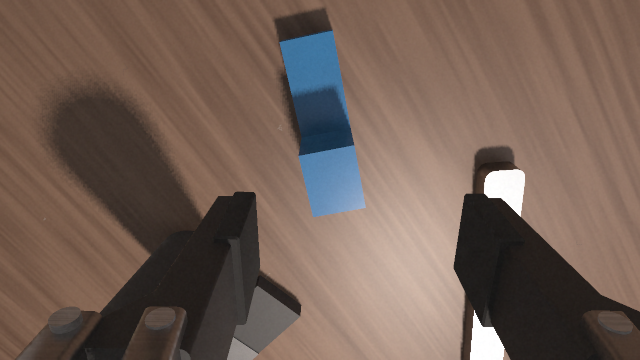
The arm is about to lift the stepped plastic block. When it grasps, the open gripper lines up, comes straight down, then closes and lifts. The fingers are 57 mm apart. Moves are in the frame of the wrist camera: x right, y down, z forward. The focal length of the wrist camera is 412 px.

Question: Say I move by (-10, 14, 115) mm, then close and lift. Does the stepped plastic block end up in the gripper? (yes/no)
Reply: no

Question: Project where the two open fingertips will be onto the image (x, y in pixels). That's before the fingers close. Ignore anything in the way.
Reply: (270, 230) and (371, 231)

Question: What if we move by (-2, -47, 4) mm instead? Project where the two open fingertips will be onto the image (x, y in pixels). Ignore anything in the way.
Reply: (255, 69) and (448, 69)

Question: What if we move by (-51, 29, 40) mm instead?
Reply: (140, 292) and (289, 293)
